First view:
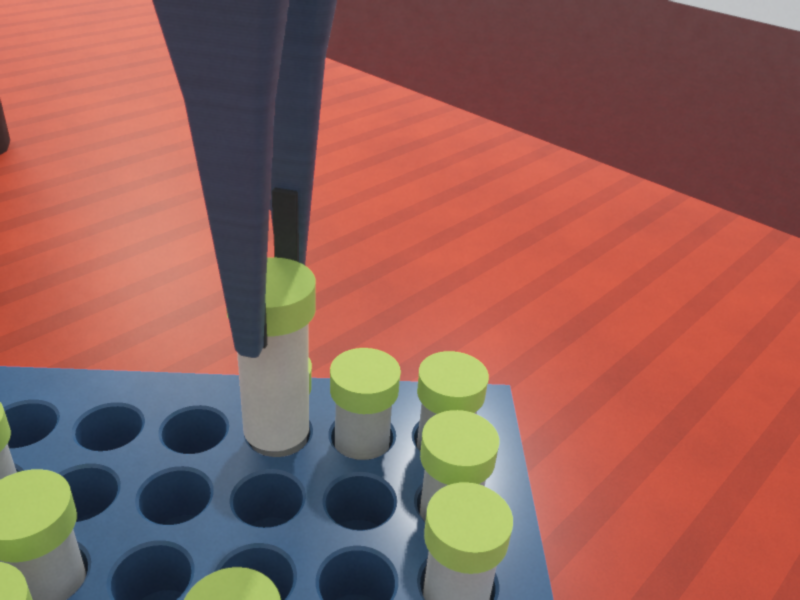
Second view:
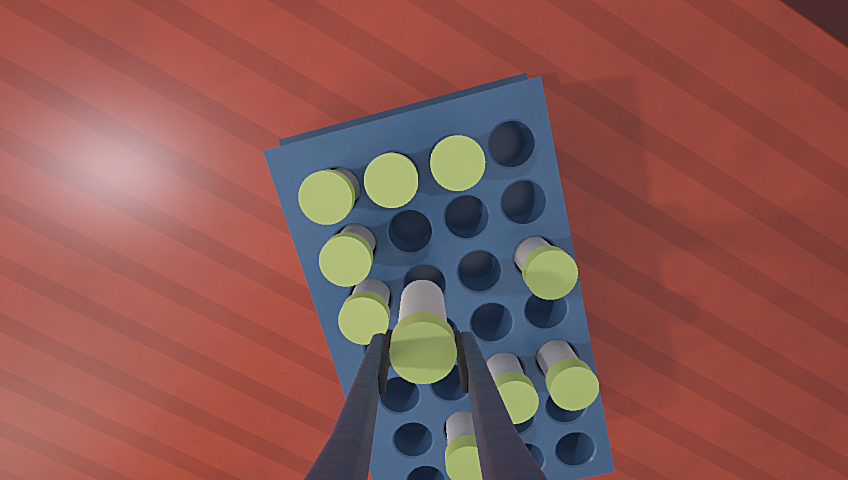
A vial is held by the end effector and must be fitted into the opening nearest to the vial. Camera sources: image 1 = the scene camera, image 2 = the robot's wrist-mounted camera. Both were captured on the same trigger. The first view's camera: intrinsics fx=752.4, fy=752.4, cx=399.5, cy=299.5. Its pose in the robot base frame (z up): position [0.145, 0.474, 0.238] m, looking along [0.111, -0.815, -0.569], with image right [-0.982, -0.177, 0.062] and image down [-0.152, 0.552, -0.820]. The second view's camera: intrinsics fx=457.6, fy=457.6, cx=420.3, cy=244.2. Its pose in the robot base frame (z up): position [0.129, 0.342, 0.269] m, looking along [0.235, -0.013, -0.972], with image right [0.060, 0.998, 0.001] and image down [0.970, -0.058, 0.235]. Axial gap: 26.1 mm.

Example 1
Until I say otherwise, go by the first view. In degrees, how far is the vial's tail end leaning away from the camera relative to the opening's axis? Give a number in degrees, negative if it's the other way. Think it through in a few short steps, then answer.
Leading end at (276, 429)
30 mm back along its center line: (272, 339)
If it were straight, that would be at (272, 339)
The difference has a component of 0.0 px away from the camera
At about 2.57 px/mm, that's 0.0 / 2.57 = 0.0 mm
Its tail end leans asin(0.0 / 30) = 0° that way
Answer: 0
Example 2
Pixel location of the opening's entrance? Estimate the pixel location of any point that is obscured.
(268, 497)
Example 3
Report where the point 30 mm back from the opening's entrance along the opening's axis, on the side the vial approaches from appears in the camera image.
(263, 419)
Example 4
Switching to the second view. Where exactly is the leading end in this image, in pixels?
(422, 299)
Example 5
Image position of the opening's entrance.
(424, 285)
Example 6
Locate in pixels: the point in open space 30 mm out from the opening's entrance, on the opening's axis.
(425, 309)
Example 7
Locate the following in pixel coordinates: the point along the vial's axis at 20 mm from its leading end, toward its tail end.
(422, 318)
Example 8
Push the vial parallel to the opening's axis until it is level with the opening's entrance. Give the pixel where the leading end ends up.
(422, 279)
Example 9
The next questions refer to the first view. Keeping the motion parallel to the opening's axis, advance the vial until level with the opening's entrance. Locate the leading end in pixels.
(279, 496)
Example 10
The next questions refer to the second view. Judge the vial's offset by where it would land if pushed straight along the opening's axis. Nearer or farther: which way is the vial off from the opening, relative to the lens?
Nearer
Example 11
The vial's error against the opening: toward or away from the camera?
Toward
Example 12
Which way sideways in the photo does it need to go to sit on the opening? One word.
right
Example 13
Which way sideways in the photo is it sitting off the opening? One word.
left
